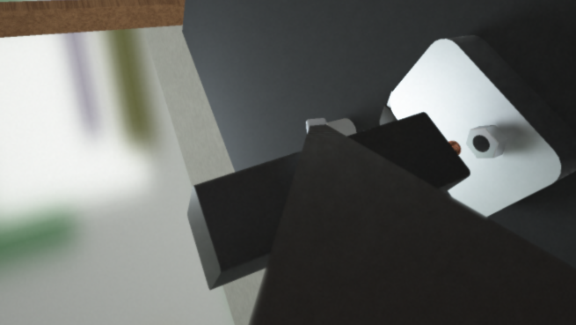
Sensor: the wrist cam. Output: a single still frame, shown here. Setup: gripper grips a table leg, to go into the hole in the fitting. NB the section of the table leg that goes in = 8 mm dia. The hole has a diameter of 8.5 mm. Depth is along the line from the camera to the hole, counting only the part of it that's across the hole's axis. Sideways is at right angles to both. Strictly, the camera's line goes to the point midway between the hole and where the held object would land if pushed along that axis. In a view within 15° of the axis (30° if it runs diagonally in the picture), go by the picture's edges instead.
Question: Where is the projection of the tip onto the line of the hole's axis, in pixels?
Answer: [466, 148]
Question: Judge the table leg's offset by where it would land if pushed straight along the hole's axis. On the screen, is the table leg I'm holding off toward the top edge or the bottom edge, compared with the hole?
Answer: top
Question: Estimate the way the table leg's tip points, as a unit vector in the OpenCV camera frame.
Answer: [0.87, -0.17, 0.46]
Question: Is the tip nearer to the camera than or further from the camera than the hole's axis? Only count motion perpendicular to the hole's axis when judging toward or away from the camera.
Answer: further
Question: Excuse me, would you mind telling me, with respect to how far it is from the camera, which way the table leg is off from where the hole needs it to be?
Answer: Too far from the camera
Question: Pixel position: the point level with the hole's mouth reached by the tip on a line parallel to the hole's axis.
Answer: [468, 142]
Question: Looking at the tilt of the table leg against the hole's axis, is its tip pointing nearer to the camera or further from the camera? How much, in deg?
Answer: 0°
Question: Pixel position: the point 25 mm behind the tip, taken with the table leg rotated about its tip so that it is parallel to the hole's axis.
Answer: [418, 161]
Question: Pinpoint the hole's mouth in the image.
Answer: [480, 143]
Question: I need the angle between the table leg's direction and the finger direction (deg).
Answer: 60
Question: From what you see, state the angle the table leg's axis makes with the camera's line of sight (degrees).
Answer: 39
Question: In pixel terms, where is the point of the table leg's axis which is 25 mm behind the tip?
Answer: [418, 161]
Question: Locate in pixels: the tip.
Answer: [454, 148]
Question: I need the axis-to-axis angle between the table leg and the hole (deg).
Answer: 0
